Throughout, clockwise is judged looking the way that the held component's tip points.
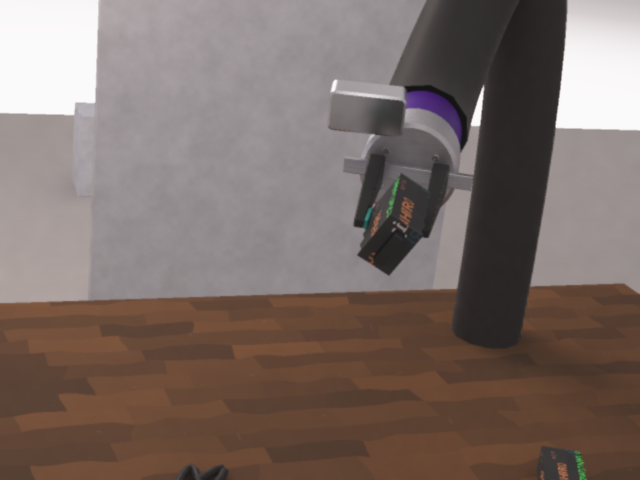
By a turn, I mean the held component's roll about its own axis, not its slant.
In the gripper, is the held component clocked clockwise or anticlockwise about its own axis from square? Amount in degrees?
Anticlockwise, 28.2°
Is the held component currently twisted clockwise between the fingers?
No
